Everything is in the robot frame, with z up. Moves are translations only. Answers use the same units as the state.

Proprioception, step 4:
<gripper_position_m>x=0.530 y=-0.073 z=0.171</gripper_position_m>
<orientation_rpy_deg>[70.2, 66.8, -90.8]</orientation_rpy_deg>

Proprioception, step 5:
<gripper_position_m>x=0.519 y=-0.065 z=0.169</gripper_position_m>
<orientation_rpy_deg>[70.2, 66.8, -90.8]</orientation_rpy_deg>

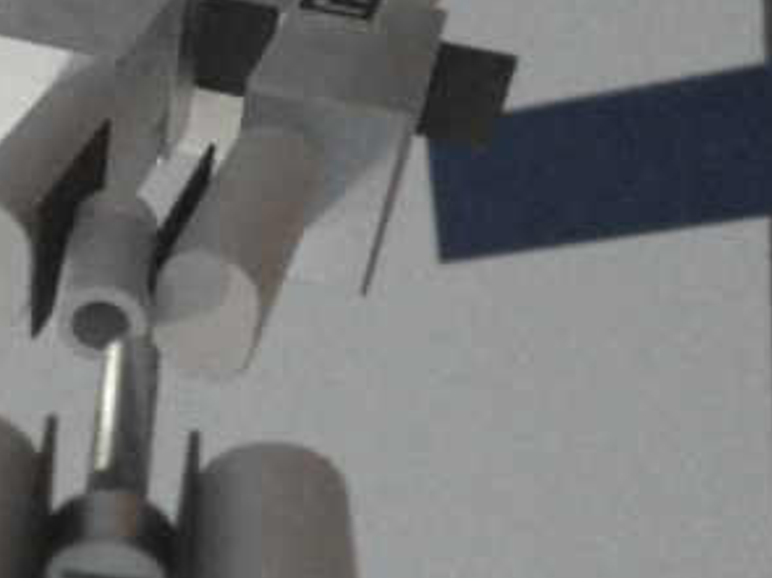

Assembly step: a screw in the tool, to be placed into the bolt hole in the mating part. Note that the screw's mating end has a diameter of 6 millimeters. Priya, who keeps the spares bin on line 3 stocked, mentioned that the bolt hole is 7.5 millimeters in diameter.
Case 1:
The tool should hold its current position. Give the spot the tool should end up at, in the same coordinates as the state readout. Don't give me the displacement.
x=0.519 y=-0.065 z=0.169
